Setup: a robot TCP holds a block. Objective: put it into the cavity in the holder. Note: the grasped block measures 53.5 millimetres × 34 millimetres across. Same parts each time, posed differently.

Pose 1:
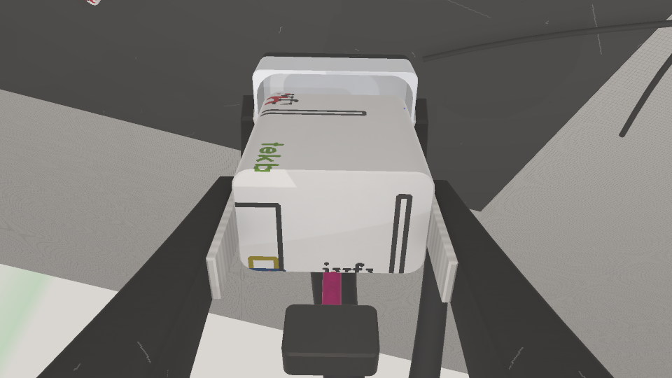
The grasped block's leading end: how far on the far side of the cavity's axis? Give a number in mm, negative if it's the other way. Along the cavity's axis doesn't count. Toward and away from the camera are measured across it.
0
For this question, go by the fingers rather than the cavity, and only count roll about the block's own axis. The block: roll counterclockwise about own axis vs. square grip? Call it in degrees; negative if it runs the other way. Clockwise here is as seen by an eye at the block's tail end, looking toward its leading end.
0
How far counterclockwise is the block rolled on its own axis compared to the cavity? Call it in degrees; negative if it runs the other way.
0
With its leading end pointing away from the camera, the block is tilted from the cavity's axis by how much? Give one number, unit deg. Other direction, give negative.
0
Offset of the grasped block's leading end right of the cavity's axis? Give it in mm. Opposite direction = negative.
0
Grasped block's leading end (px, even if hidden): x=334, y=136
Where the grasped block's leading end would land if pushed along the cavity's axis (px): x=334, y=125

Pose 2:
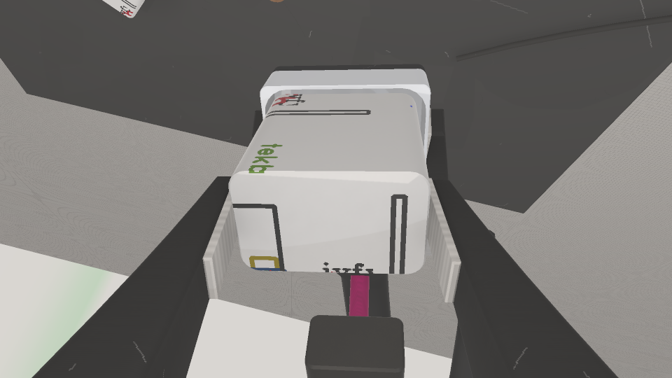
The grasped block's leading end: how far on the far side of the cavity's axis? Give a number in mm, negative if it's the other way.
-3
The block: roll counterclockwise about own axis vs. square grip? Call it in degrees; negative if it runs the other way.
3
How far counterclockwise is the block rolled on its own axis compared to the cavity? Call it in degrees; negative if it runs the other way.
0
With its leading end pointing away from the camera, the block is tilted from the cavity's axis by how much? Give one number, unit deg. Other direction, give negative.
0
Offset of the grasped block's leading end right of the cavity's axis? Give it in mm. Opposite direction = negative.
-1
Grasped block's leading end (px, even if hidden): x=344, y=135
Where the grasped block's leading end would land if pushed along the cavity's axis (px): x=344, y=132

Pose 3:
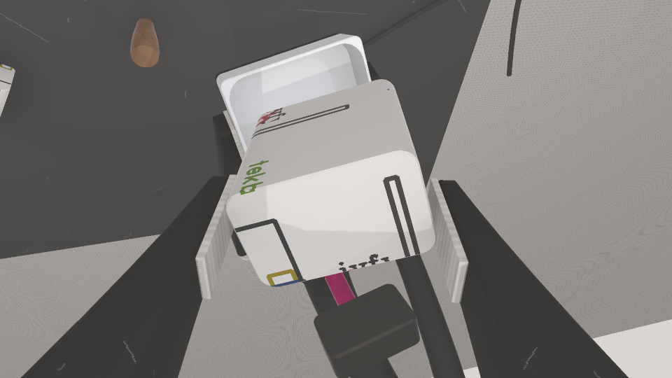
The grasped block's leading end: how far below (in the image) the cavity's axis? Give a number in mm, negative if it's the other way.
6
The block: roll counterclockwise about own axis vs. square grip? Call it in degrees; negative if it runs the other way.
18
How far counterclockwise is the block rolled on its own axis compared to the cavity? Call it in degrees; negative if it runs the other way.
2
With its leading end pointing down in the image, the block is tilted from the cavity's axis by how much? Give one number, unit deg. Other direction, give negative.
-9
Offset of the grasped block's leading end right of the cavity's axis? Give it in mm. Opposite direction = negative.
2
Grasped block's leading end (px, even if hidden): x=334, y=136
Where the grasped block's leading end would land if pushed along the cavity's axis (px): x=312, y=119

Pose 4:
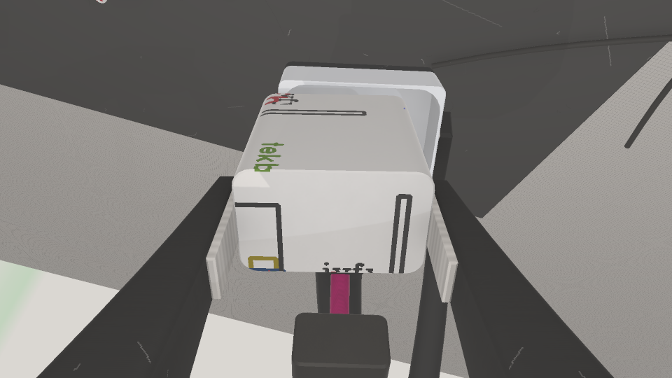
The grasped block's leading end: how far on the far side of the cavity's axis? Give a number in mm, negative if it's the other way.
-4
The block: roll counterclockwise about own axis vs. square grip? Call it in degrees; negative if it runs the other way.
0
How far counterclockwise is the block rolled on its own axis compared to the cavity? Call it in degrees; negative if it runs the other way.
1
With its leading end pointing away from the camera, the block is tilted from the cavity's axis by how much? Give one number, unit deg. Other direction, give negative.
0
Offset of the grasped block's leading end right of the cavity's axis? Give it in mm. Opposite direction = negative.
-10
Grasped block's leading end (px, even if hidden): x=334, y=136
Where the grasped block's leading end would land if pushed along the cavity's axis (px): x=334, y=130

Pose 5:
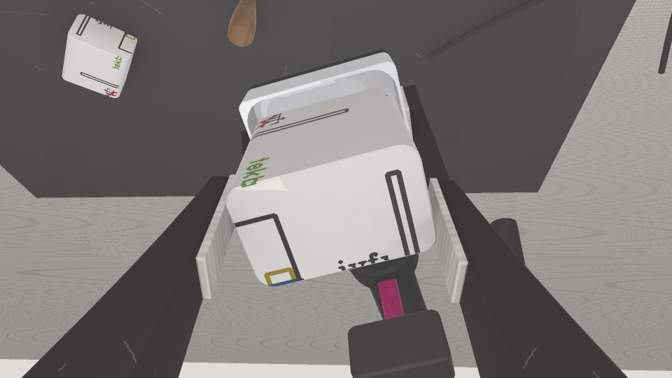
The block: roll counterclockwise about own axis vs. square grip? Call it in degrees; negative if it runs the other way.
16
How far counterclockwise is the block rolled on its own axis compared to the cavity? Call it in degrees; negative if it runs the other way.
0
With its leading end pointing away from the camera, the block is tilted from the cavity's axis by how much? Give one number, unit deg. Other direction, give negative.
0
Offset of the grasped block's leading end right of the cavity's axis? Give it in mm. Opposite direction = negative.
1
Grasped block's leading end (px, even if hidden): x=331, y=143
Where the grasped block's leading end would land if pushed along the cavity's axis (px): x=331, y=134

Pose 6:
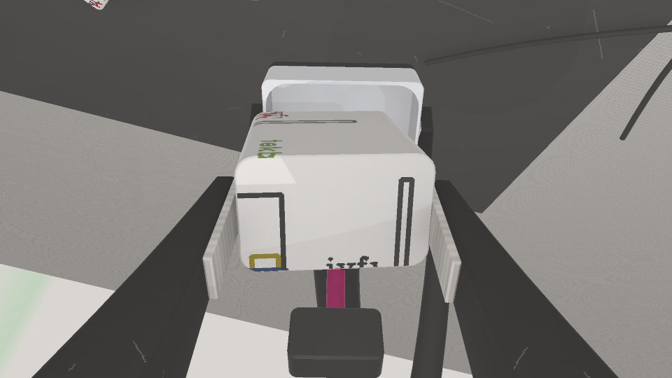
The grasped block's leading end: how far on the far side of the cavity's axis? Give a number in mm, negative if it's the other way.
3
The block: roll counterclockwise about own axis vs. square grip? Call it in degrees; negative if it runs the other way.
0
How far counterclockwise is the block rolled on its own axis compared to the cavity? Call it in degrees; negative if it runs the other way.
0
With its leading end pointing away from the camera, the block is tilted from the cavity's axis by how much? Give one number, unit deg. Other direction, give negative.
10
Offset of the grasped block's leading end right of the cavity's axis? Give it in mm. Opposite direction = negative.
-8
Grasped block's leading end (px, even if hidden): x=322, y=154
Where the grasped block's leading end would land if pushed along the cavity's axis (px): x=323, y=140

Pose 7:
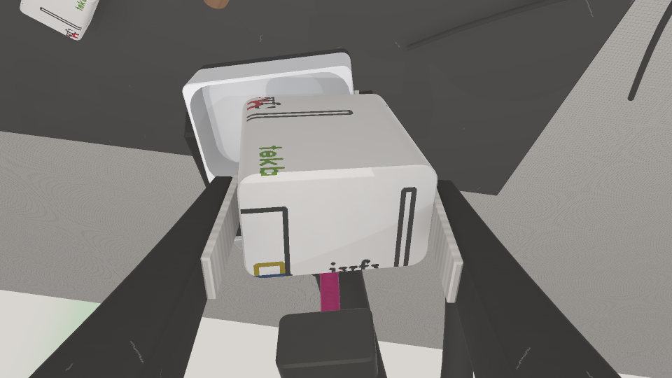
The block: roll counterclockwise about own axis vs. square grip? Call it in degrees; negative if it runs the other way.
0
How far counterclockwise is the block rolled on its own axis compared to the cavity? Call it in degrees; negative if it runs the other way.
-8
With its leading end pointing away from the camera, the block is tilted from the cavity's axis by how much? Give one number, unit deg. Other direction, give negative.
2
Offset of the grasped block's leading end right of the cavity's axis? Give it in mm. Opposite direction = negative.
16
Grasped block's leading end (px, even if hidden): x=315, y=137
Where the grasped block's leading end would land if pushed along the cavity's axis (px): x=315, y=133

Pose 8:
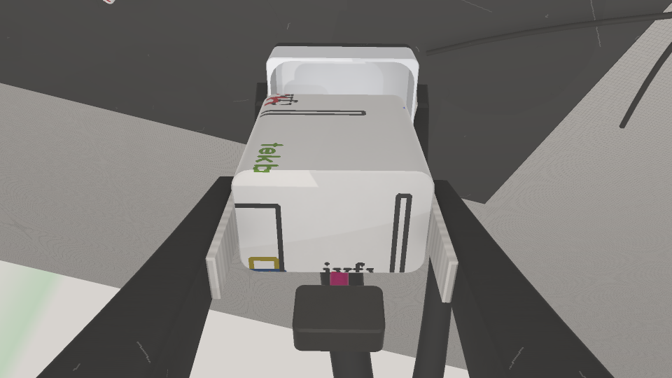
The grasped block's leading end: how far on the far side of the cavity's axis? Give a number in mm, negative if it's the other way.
0
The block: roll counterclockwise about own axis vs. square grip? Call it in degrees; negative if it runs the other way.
1
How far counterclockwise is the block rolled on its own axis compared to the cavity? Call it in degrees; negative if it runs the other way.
0
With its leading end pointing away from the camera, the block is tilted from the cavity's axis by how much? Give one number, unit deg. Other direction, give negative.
0
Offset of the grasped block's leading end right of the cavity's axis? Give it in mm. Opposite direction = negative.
-3
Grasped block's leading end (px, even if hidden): x=334, y=136
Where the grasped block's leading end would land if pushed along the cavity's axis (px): x=335, y=109
